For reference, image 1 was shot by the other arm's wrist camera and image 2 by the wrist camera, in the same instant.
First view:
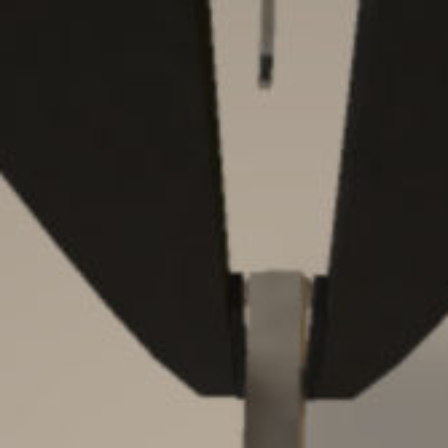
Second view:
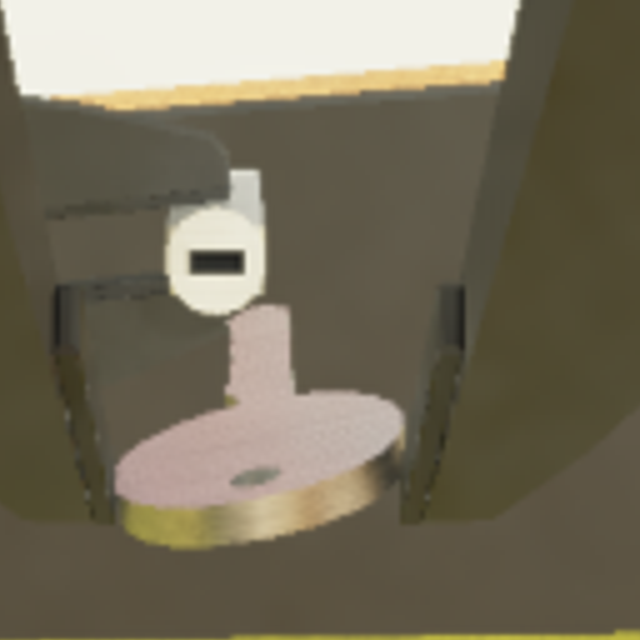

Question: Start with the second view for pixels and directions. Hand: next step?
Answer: Turn the held key 11° clockwise, as seen from its back end. Shift the held key 4.4 mm left and 4.0 mm down in the image. Then push it straight in.
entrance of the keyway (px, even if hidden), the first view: (279, 294)
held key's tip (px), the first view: (265, 85)
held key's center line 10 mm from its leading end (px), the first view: (266, 33)
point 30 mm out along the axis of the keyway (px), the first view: (285, 122)
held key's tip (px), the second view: (259, 317)
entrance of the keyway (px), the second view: (216, 261)
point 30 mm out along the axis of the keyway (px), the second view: (216, 328)
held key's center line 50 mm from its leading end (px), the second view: (259, 490)
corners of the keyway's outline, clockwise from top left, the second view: (187, 249), (244, 249), (244, 274), (188, 274)
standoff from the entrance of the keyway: 41.3 mm
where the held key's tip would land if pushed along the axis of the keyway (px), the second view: (252, 226)
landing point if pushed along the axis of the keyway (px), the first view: (256, 311)
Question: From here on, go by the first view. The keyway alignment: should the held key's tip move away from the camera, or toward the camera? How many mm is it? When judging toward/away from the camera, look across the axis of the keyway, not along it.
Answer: toward, 4.9 mm
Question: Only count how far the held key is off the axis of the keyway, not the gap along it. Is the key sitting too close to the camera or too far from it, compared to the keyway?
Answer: Too far
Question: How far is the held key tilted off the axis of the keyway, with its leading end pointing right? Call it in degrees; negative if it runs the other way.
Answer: 0
